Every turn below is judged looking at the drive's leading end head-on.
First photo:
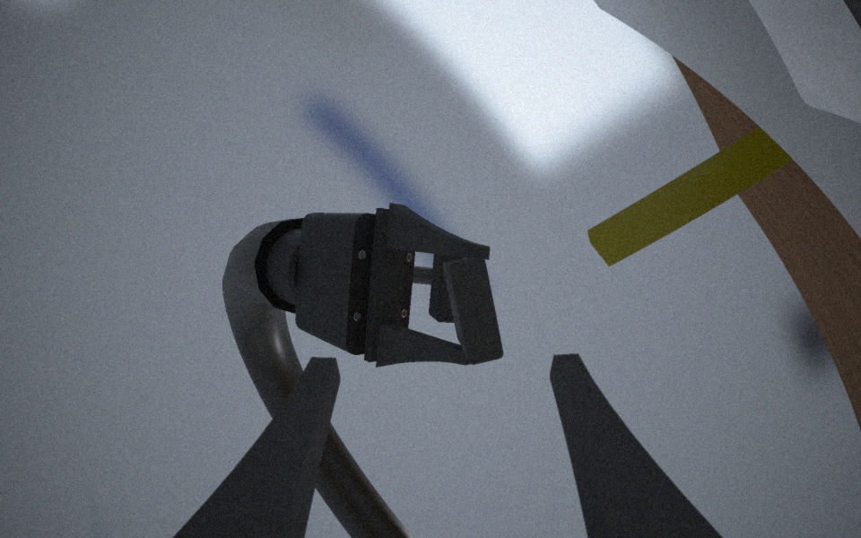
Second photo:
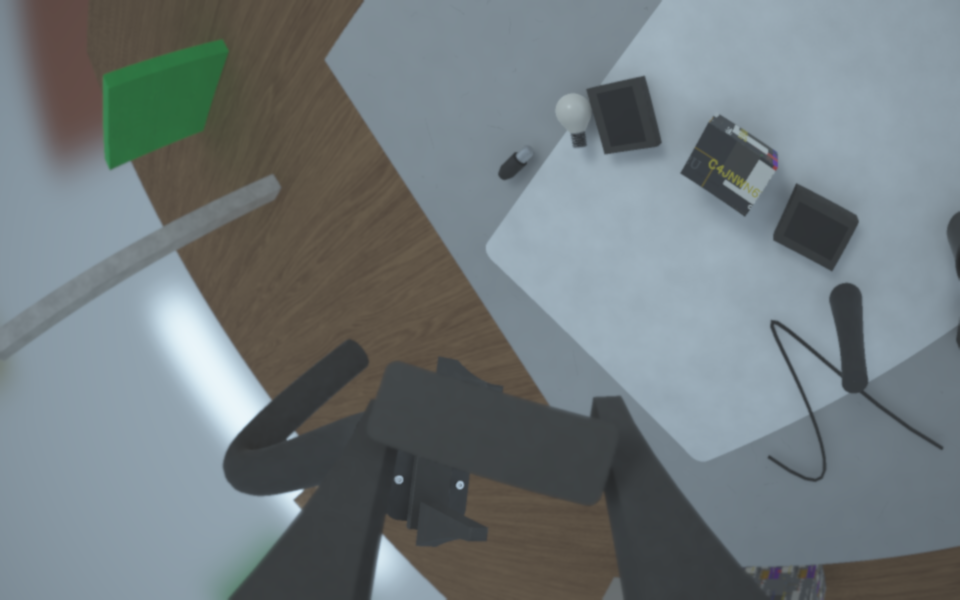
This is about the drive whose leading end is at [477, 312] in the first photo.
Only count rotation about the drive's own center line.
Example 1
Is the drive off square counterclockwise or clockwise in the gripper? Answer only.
counterclockwise
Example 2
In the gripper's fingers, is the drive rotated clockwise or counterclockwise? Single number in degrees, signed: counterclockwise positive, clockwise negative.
17
